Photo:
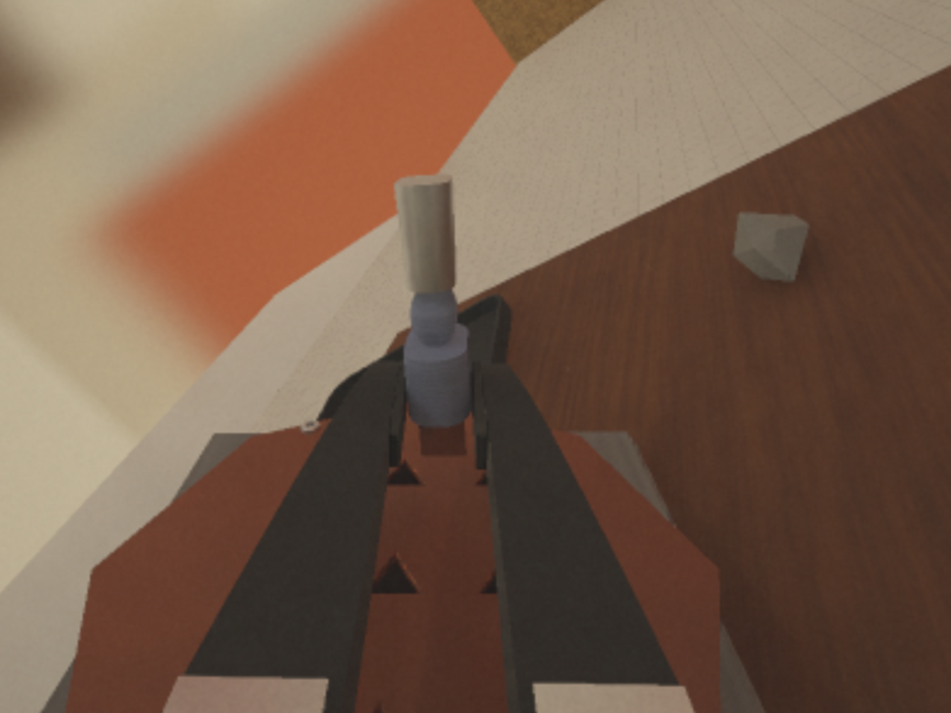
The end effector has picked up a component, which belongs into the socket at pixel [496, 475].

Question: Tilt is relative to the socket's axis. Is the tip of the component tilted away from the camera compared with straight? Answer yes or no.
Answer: no
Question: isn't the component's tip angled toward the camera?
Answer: yes
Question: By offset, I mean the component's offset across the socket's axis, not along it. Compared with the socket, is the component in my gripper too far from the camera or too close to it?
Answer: It's too close to the camera.
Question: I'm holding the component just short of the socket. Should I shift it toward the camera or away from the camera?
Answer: I should shift it away from the camera.
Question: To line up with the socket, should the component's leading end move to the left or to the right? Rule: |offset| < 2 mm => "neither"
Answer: right
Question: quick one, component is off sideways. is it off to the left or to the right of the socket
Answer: to the left
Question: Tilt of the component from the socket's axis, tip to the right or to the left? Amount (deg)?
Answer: 3.6° right
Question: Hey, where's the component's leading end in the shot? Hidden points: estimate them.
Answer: [445, 448]
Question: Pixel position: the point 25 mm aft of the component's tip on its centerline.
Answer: [437, 356]
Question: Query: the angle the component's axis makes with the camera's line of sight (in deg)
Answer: 57.3
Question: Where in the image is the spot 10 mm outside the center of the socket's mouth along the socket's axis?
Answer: [497, 443]
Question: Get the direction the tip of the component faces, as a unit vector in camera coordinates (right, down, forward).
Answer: [0.07, 0.96, 0.27]
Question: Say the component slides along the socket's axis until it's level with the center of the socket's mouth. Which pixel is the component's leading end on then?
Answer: [445, 485]
